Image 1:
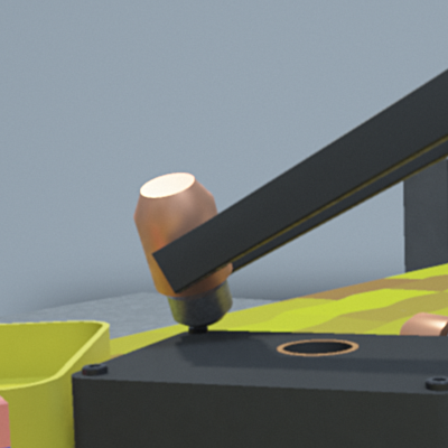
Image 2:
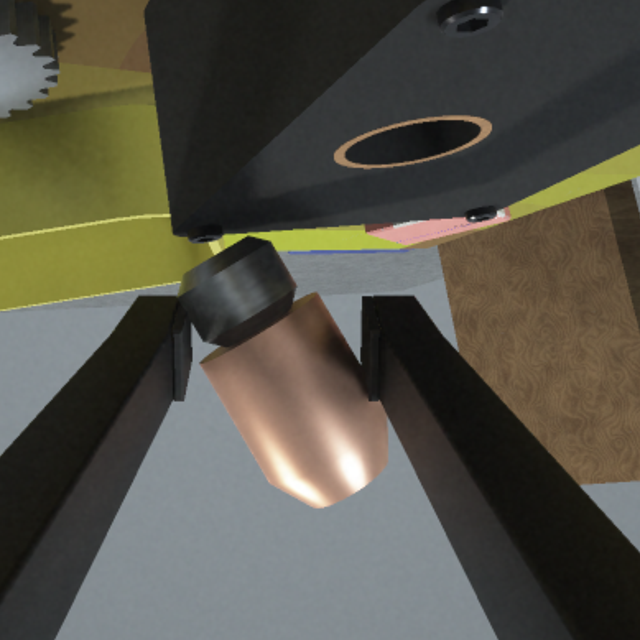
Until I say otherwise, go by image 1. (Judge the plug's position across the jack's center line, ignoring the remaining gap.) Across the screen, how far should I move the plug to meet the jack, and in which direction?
31.5 mm to the right

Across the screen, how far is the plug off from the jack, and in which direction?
31.5 mm to the left

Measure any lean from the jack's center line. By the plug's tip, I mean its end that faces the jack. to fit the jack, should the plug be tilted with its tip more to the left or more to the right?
left

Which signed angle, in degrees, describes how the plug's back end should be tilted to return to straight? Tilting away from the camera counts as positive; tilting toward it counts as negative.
+22°

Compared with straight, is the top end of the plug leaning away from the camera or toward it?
Toward

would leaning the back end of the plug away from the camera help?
yes

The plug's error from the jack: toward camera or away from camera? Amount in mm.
Away from camera, 30.5 mm.

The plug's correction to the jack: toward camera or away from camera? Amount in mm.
Toward camera, 30.5 mm.
